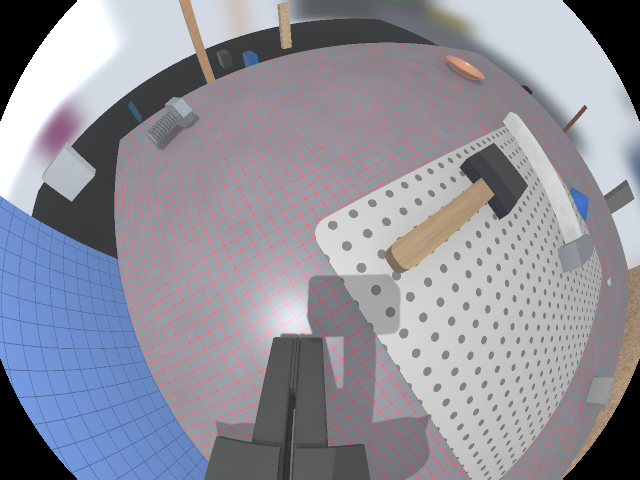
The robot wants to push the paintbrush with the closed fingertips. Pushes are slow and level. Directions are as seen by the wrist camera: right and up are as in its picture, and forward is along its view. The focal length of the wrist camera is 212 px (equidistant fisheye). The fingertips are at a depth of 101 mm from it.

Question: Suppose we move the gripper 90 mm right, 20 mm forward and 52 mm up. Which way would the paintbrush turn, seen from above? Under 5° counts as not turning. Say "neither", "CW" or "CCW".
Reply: neither

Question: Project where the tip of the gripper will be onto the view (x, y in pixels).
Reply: [442, 249]

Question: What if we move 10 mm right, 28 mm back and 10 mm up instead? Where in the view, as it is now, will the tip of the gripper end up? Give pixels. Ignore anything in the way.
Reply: [316, 364]

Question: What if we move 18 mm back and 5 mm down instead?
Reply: [295, 378]

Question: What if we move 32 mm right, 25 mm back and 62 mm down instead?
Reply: [357, 451]

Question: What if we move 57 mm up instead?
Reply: [296, 242]
